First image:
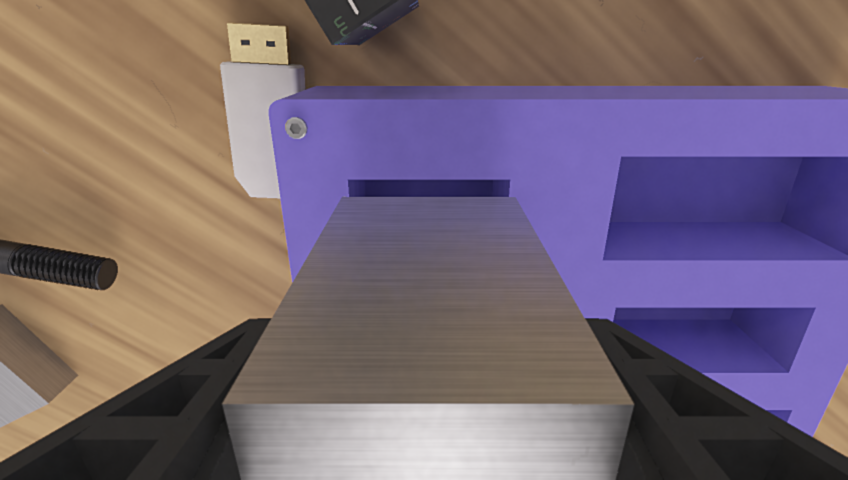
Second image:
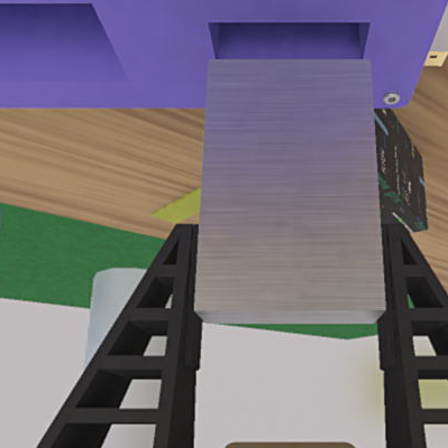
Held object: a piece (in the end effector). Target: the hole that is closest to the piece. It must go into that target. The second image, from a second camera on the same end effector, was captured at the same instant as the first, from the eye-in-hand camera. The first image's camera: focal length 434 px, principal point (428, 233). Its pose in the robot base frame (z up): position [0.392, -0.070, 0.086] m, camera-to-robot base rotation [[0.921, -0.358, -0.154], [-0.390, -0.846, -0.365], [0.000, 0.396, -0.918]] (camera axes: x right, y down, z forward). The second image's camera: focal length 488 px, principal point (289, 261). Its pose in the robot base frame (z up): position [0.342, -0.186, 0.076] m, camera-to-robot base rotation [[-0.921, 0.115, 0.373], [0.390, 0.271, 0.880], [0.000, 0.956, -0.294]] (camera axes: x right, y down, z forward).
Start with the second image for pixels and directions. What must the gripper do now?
It's lined up and straight, so slide it straight in.
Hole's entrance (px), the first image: (429, 211)
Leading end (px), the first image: (428, 228)
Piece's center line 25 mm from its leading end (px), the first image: (428, 293)
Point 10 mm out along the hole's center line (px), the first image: (429, 228)
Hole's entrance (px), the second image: (289, 46)
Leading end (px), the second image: (289, 80)
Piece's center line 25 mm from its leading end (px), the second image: (289, 181)
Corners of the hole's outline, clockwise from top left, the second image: (207, 22), (370, 22), (361, 67), (217, 67)
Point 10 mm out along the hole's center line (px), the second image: (289, 83)
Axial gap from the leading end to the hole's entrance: 9.4 mm
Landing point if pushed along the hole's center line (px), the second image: (289, 45)
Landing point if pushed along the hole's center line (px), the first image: (428, 212)
